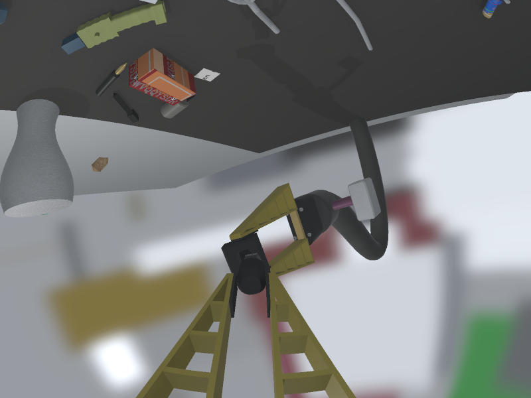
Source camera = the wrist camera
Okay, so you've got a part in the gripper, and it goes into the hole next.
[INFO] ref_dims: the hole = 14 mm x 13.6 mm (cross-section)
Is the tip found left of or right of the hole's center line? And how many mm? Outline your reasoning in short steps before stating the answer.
Tip at (252, 262), hole at (245, 258)
Gap along the axis ≈ 11.8 mm
Pushed straight in, it lands at (253, 257)
Its miss has a component of 7.5 px right
Scale that way ≈ 1.24 px/mm
Offset = 7.5 / 1.24 = 6.0 mm
So: 6.0 mm right
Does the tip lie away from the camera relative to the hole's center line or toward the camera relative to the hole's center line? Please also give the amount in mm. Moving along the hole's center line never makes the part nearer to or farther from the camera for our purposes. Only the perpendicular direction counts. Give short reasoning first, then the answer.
Tip at (252, 262), hole at (245, 258)
Gap along the axis ≈ 11.8 mm
Pushed straight in, it lands at (253, 257)
Its miss has a component of 2.8 px toward the camera
Scale that way ≈ 1.17 px/mm
Offset = 2.8 / 1.17 = 2.4 mm
So: 2.4 mm toward
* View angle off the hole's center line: 17°
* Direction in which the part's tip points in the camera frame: [0.00, -0.08, 1.00]
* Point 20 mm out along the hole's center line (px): (243, 266)
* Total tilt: 2°
